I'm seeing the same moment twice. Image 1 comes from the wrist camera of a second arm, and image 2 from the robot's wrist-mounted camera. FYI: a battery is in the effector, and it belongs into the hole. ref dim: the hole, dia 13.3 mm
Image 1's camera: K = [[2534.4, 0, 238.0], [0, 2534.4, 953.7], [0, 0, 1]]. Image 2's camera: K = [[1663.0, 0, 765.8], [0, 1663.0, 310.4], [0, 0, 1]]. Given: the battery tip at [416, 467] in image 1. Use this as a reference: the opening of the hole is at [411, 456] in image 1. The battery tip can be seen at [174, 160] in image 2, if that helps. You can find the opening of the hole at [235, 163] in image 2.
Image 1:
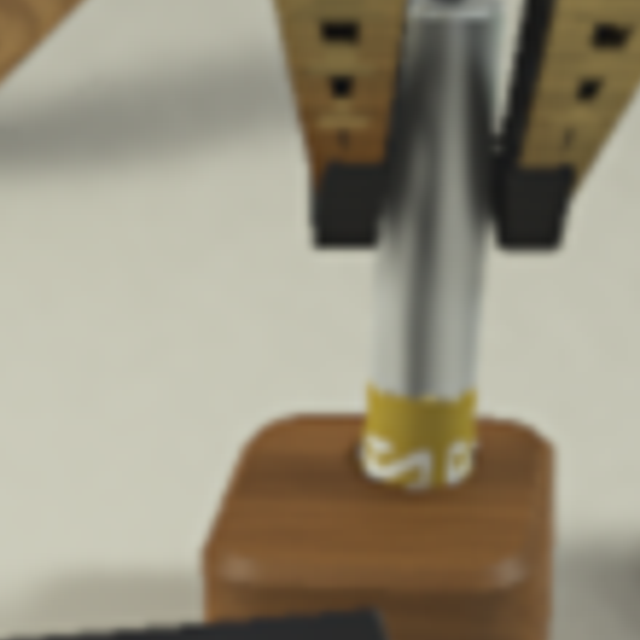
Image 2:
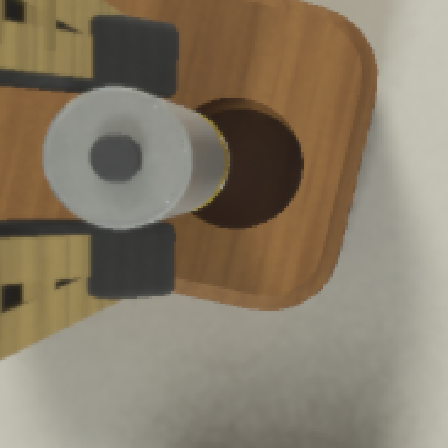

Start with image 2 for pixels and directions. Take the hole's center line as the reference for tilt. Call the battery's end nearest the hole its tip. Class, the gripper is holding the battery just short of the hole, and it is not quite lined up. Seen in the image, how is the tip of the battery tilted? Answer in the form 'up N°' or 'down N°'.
up 4°

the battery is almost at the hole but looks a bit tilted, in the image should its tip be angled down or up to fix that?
its tip should be angled down.

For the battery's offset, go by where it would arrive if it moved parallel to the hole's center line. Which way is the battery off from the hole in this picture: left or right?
left

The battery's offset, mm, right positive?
-5.6 mm
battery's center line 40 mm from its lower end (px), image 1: [444, 44]
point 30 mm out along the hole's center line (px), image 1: [409, 154]
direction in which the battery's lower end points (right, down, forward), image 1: [-0.02, 0.83, 0.56]
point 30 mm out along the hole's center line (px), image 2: [210, 139]
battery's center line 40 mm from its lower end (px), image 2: [124, 158]
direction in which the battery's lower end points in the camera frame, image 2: [-0.25, -0.08, 0.97]
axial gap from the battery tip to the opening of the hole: 1.3 mm
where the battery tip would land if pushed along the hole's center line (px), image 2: [176, 161]
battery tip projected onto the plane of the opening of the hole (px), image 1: [416, 479]
